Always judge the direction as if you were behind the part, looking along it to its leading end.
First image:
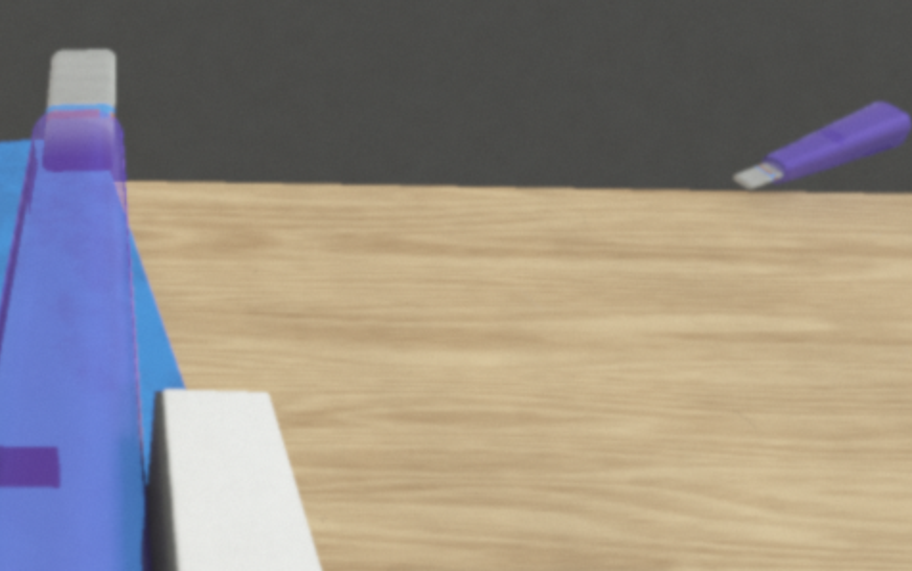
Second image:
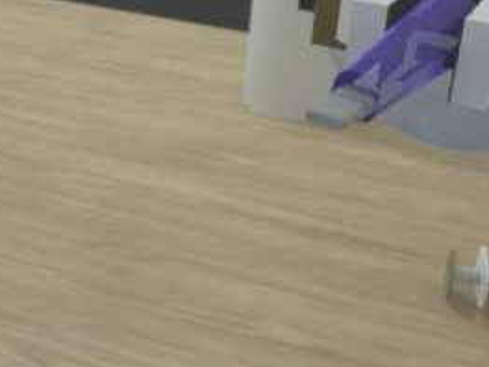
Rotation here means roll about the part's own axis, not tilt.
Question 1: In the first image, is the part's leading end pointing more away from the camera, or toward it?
Away

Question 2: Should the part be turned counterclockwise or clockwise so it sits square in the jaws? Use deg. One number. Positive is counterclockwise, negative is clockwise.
-5
